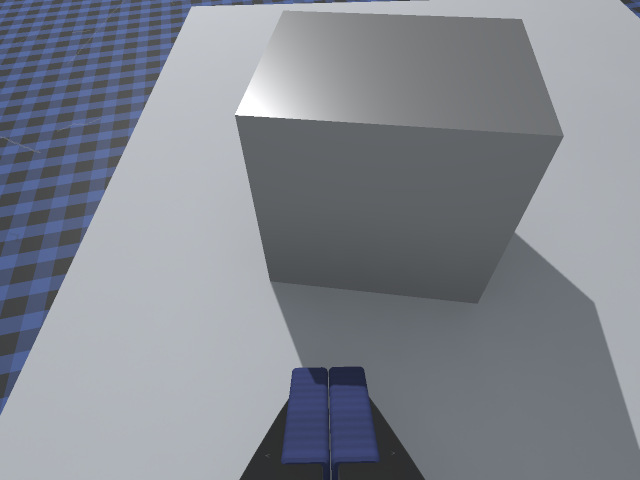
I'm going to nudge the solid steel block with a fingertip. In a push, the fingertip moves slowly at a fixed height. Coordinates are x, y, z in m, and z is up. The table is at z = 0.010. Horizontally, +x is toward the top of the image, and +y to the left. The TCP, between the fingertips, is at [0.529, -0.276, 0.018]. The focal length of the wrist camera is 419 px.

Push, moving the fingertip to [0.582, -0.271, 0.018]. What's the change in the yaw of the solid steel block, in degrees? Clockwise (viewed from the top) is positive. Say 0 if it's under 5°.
25

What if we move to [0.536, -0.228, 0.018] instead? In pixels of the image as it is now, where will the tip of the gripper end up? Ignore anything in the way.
[145, 358]

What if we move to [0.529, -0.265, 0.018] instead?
[283, 385]

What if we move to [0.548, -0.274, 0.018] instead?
[321, 316]
